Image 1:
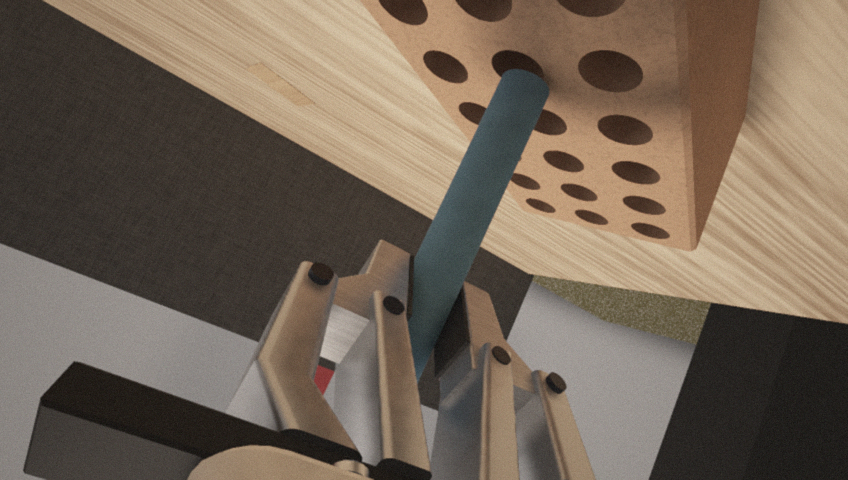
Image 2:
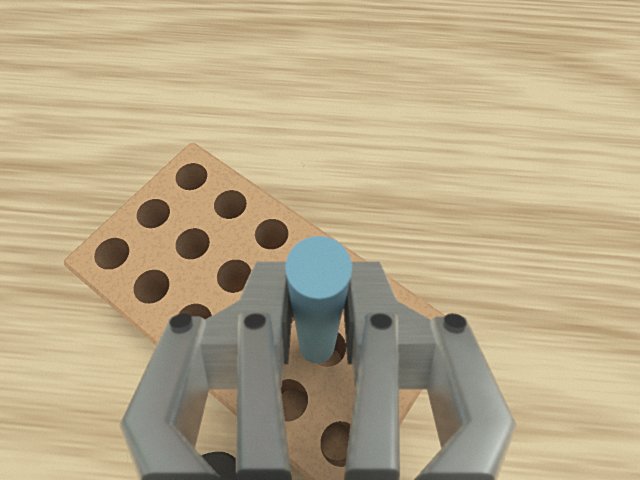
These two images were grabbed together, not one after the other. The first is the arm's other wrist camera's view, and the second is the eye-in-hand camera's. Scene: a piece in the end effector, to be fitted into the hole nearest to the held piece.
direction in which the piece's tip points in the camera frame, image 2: [-0.01, 0.41, 0.91]
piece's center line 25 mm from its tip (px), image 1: [487, 166]
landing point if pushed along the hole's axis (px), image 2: [316, 346]
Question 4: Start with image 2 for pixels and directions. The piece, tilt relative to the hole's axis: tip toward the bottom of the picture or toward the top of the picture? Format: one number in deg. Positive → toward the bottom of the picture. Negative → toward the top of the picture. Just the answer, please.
0
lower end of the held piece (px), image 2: [316, 345]
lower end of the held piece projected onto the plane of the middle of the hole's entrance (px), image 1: [528, 78]
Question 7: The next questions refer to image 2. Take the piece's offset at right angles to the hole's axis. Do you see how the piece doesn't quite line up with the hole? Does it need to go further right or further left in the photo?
It needs to go further right.
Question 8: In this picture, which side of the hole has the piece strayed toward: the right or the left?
It has strayed toward the left.
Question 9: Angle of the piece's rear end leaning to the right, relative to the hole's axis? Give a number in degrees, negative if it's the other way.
0
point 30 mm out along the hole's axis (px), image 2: [329, 330]
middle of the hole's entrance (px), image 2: [327, 347]
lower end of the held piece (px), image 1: [525, 86]
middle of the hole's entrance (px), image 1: [517, 69]
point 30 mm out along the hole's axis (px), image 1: [471, 167]
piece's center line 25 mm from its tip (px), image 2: [317, 331]
